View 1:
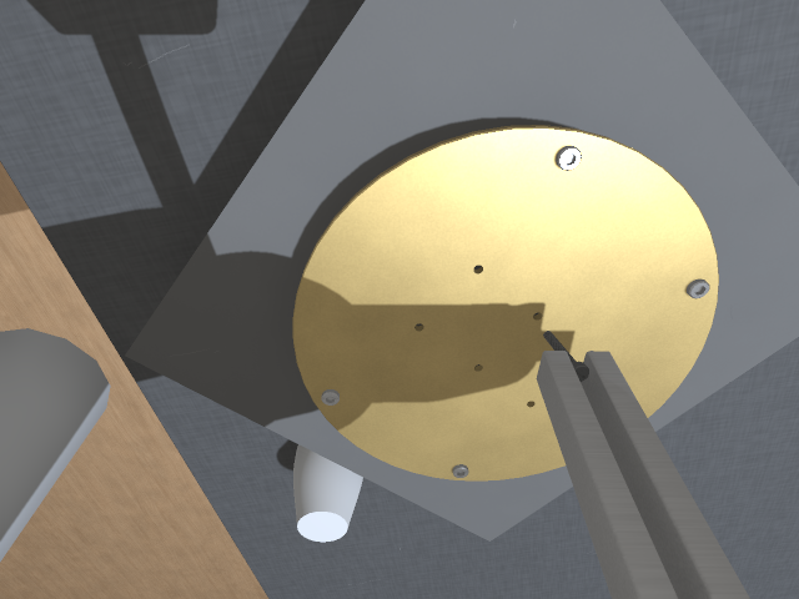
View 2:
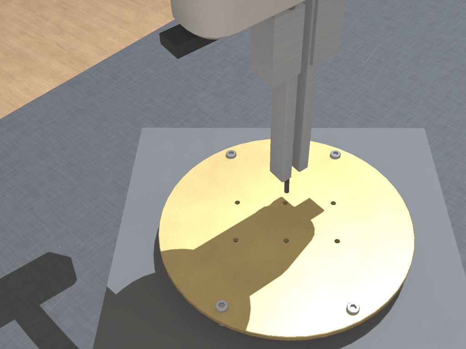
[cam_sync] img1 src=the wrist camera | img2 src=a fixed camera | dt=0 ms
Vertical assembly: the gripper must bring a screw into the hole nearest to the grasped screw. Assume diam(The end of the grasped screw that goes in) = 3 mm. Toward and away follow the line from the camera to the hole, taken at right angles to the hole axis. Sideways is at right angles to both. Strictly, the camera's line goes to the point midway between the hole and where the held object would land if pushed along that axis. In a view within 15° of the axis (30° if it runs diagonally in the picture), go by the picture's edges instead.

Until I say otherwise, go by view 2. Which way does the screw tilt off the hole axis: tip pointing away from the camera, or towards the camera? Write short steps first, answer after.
If it were straight, the screw would be seen about 43° from end-on
It's seen about 50° from end-on
Its tail end leans 50 - 43 = 7° away from the camera, so its tip points towards the camera
Answer: Towards
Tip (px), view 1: (547, 334)
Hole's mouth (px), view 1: (537, 316)
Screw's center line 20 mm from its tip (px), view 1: (574, 367)
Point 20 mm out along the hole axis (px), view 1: (556, 351)
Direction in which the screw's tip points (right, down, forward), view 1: [-0.11, -0.41, 0.90]
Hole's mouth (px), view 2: (285, 202)
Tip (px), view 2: (286, 191)
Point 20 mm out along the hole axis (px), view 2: (286, 180)
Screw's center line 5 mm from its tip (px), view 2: (286, 185)
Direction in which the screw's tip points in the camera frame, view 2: [0.04, 0.79, 0.61]
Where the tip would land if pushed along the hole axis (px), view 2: (286, 203)
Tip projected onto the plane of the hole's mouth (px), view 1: (538, 317)
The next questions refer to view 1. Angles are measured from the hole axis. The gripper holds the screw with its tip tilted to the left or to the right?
The tip is tilted to the left.
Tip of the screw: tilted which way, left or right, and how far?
7° to the left
